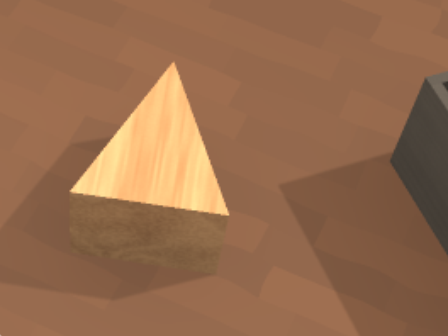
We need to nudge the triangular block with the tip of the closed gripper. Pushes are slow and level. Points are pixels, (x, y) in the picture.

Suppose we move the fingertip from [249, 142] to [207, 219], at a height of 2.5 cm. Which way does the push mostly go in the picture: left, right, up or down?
down

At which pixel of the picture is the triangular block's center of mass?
[154, 185]

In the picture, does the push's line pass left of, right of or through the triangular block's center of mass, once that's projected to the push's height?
Right of it

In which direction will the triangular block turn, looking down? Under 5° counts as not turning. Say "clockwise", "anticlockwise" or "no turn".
clockwise
